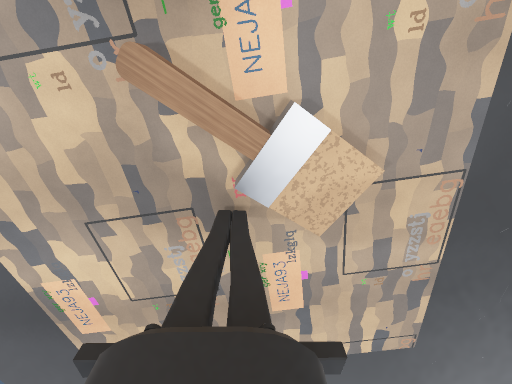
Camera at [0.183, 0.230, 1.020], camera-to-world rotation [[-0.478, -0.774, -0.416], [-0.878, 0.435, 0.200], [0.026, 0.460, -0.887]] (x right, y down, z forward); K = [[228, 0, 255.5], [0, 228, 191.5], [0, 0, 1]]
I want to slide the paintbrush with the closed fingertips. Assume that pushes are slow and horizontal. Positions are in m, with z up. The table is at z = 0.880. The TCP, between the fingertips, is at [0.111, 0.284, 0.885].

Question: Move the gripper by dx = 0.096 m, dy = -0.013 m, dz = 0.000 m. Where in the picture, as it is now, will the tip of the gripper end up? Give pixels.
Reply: [157, 69]

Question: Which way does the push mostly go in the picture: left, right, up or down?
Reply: up

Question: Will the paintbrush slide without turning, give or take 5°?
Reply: No
